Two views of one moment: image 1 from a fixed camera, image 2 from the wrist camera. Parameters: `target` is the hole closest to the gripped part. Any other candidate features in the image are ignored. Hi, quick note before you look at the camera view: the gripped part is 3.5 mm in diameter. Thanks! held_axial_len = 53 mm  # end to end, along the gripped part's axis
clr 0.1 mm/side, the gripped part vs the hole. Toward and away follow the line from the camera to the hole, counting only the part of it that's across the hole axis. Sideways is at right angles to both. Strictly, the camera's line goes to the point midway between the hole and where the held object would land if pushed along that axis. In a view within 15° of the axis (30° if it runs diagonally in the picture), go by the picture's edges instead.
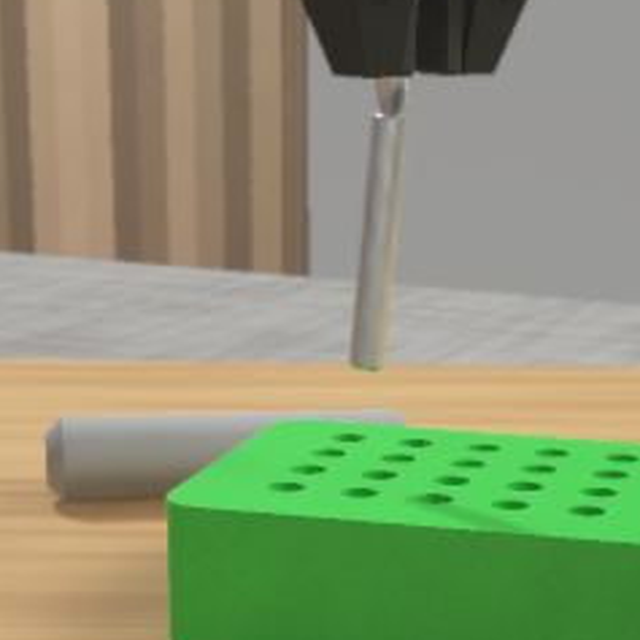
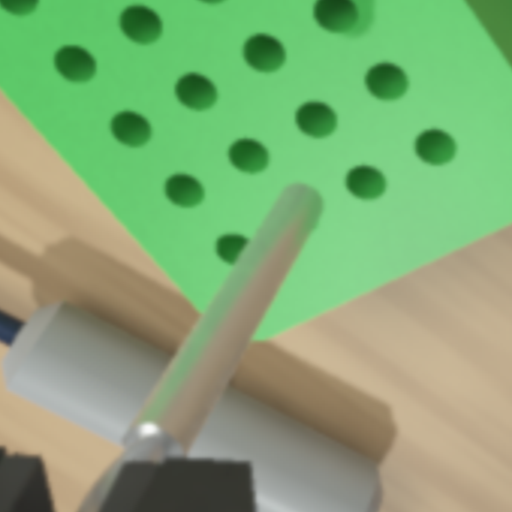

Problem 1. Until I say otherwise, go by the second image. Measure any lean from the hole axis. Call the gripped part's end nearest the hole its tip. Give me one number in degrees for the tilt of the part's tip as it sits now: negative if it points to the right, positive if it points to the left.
-6°
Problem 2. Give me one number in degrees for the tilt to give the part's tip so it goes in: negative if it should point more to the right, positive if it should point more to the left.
+6°
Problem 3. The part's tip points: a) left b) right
b
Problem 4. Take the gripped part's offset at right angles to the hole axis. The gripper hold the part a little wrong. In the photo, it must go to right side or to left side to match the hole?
Left side
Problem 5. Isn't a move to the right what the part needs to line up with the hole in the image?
No
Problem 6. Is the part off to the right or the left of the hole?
It's off to the right.
